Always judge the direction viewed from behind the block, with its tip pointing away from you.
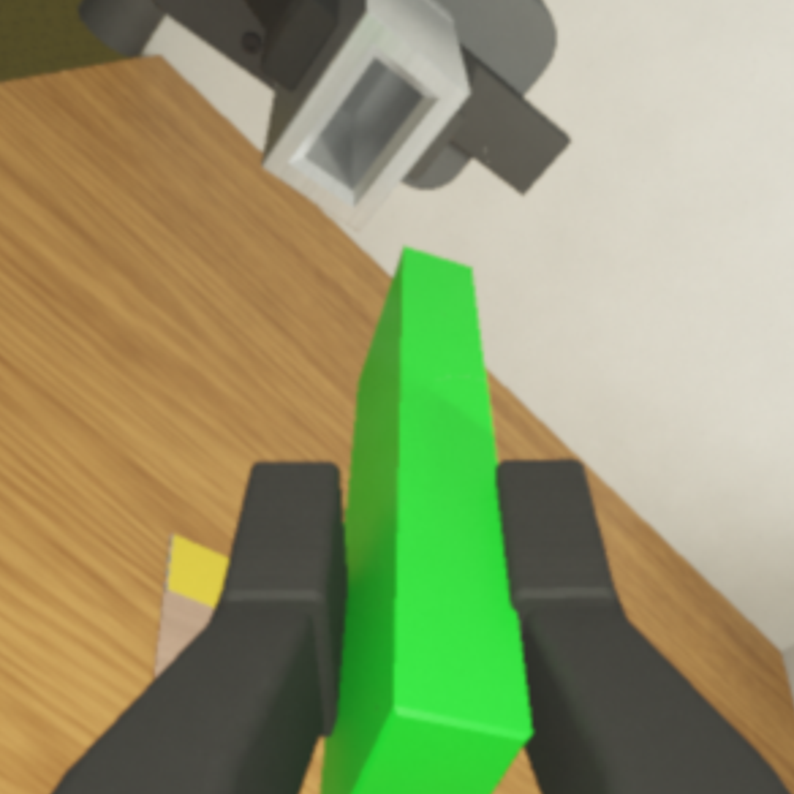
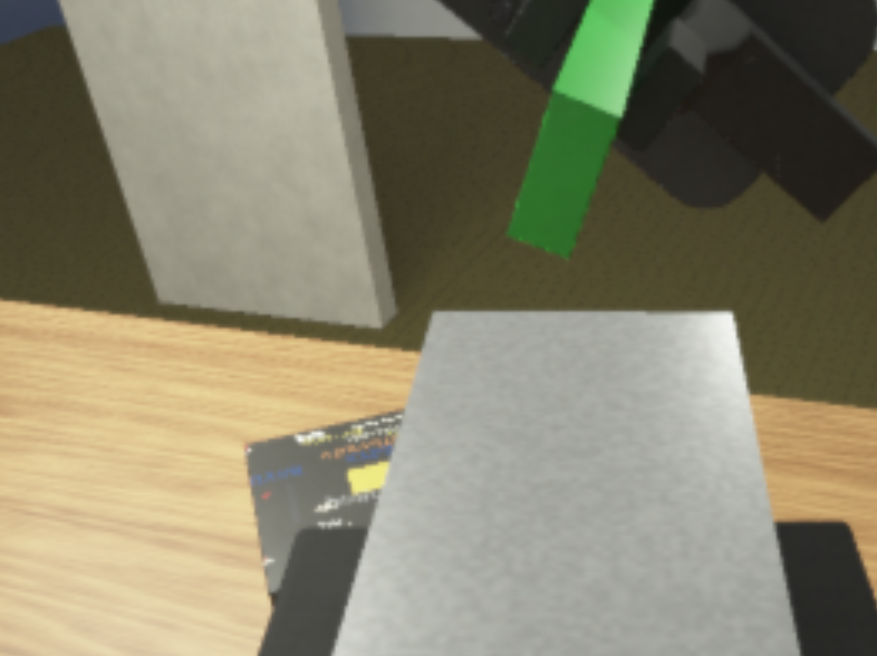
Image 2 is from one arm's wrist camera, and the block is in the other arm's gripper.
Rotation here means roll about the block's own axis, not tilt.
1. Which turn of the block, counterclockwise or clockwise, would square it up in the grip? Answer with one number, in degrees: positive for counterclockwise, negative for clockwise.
19
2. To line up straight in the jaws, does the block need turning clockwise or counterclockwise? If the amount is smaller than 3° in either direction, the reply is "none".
Counterclockwise
